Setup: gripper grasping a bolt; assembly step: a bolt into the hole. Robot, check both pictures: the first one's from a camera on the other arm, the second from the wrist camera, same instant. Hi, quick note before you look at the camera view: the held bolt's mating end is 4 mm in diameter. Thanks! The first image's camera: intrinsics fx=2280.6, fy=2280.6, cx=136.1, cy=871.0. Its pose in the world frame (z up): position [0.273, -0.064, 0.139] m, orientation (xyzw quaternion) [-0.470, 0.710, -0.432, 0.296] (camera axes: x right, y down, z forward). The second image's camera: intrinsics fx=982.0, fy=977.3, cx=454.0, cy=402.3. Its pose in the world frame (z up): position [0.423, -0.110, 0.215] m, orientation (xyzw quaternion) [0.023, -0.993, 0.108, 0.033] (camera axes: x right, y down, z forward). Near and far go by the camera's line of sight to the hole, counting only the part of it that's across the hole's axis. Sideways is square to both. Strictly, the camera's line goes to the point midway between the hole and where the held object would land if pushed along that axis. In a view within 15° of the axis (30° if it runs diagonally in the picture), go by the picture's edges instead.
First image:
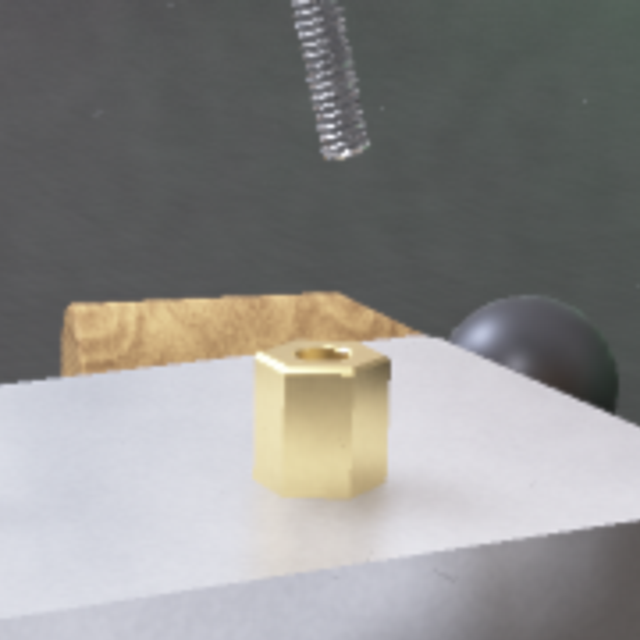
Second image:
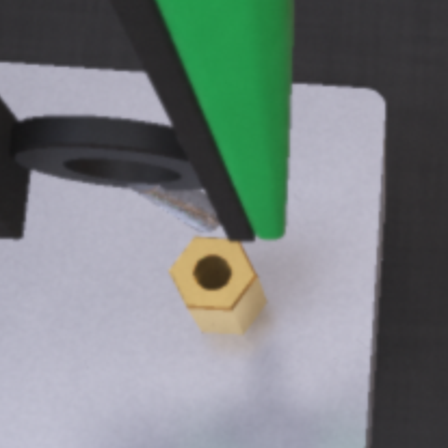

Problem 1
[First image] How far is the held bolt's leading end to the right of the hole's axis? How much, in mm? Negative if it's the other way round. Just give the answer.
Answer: 1.6

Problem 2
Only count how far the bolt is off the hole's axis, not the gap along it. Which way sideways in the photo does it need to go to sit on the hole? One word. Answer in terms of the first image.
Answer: left

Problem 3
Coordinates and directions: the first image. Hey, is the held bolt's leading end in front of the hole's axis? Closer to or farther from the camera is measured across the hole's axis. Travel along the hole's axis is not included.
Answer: Yes

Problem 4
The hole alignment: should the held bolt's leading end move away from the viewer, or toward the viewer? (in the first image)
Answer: Away

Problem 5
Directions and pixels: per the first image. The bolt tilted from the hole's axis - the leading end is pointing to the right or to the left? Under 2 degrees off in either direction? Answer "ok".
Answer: Right

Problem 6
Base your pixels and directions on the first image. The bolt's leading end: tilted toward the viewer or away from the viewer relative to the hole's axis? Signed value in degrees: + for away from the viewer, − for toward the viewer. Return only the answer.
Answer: 5

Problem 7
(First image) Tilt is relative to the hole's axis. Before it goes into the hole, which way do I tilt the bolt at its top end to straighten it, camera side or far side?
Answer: Far side
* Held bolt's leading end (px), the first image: [346, 151]
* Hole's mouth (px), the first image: [322, 354]
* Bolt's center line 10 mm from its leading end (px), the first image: [321, 27]
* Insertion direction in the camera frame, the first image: [0.01, 0.89, 0.45]
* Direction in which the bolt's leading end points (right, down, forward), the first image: [0.25, 0.83, 0.49]
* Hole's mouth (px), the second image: [212, 272]
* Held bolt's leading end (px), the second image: [205, 216]
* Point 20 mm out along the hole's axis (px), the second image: [182, 211]
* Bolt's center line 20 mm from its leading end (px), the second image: [158, 181]
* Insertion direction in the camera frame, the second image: [-0.07, 0.21, 0.97]
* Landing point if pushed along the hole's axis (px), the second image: [228, 267]
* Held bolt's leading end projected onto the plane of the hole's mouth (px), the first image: [341, 358]
